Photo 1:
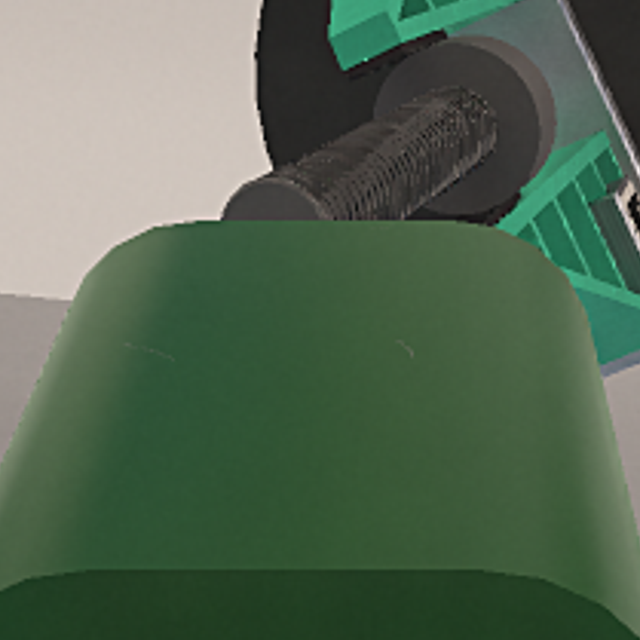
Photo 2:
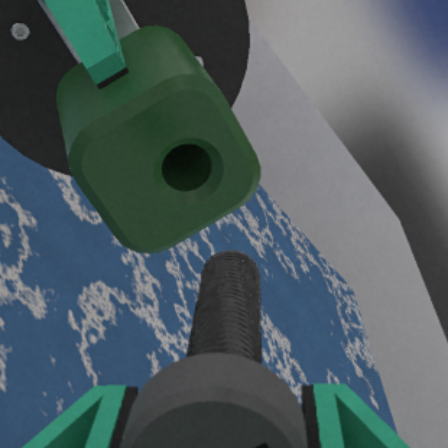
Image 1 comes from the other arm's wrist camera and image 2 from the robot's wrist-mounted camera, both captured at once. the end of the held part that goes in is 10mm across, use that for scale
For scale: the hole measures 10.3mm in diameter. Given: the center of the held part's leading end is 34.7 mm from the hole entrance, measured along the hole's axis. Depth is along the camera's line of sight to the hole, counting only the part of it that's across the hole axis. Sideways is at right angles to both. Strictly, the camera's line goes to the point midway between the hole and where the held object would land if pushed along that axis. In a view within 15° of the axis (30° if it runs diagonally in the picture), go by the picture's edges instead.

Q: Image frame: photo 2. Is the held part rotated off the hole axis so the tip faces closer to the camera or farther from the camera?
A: Farther
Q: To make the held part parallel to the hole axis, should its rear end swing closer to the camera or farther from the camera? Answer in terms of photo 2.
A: Farther
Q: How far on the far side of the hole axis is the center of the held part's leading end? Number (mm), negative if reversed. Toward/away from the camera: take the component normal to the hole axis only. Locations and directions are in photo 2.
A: 4.3
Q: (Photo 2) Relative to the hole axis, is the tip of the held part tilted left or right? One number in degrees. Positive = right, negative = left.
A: 9
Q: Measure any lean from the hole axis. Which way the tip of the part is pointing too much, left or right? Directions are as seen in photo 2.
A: It points too much to the right.
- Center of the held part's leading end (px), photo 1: x=272, y=237
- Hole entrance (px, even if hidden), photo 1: x=299, y=409
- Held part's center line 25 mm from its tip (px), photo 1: x=371, y=179
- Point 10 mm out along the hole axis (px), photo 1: x=307, y=342
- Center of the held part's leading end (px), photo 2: x=231, y=276
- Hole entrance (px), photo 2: x=188, y=171
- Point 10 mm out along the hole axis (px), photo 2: x=199, y=192
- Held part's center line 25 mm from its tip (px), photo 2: x=225, y=333
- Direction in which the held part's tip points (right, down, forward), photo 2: [0.00, -0.30, 0.96]
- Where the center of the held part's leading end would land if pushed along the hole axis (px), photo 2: x=190, y=192
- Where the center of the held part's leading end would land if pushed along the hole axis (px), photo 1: x=235, y=436
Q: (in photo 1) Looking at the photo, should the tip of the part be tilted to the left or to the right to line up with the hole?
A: To the right.
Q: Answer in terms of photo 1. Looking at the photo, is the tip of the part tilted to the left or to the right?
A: To the left.
